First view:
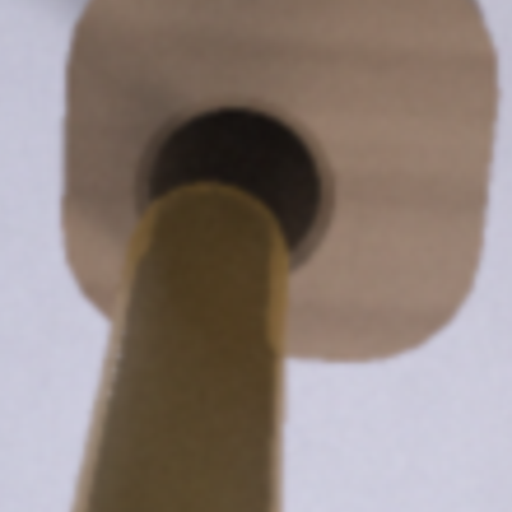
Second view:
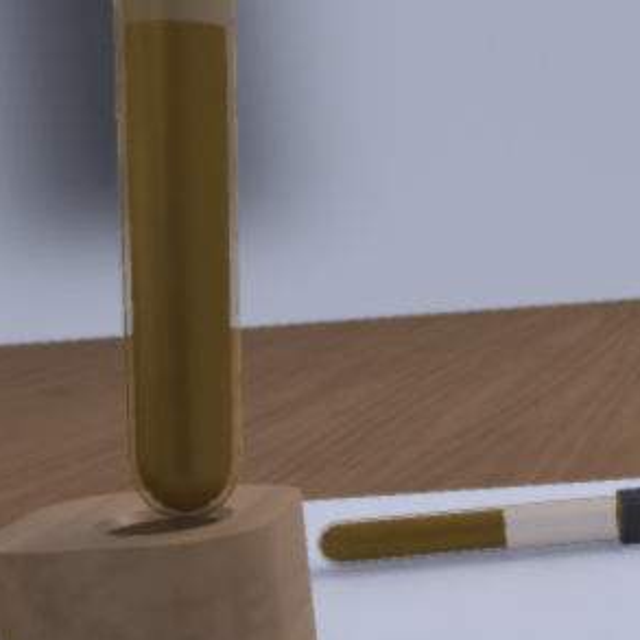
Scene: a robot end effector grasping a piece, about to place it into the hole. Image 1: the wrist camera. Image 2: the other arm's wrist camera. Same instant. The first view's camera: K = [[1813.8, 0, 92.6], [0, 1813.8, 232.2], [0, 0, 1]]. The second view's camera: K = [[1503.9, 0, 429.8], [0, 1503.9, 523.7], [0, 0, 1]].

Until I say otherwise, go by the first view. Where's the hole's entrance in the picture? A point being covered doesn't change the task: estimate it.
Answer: [233, 194]

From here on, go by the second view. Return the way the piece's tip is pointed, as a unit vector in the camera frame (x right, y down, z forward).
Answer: [-0.01, 0.98, 0.18]

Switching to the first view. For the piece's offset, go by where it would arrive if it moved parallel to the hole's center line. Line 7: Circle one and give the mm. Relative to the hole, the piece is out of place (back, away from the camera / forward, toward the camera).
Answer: Back, away from the camera, 3.4 mm

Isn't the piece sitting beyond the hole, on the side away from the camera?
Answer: Yes

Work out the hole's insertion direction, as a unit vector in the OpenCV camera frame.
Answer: [0.13, -0.31, 0.94]

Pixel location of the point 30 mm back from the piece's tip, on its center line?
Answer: [188, 415]

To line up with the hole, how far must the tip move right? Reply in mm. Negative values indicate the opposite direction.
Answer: 1.1

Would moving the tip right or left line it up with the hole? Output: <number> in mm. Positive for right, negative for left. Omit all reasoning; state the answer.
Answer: 1.1

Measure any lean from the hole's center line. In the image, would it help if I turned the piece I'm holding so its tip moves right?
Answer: Yes

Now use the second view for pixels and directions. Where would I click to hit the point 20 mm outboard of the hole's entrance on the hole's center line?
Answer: [141, 343]

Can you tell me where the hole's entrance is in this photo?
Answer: [163, 519]

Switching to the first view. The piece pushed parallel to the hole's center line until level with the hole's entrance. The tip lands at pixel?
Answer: [211, 231]

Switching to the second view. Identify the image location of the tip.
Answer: [186, 517]

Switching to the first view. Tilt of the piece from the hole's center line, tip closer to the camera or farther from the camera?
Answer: Closer

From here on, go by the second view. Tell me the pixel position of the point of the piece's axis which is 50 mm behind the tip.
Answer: [175, 53]

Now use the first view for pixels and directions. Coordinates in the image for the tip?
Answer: [210, 232]

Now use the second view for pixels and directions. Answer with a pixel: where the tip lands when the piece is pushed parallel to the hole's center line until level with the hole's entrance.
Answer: [186, 521]

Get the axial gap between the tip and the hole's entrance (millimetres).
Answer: 0.4 mm

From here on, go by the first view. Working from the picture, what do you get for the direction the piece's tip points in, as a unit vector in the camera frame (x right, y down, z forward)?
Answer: [0.11, -0.40, 0.91]
